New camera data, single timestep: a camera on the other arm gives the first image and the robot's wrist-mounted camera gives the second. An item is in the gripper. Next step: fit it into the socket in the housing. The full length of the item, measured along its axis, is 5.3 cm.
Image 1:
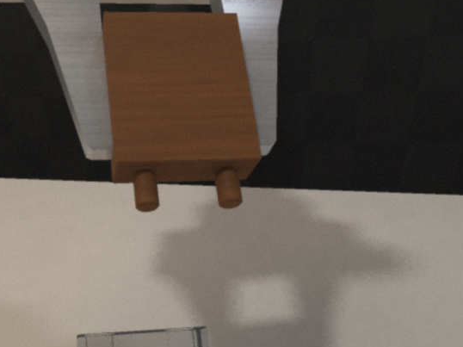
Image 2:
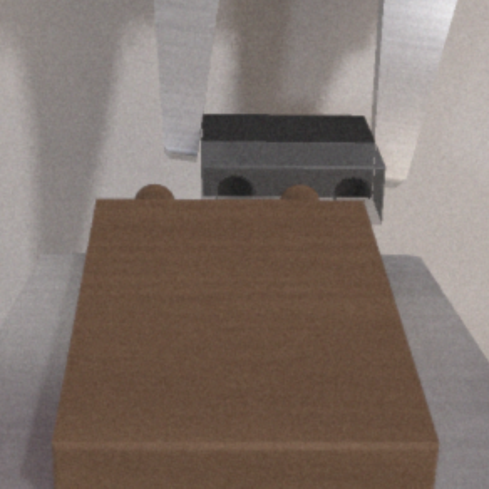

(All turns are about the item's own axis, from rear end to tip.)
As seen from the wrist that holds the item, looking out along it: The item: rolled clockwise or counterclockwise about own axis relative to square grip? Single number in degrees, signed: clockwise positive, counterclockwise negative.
0.0
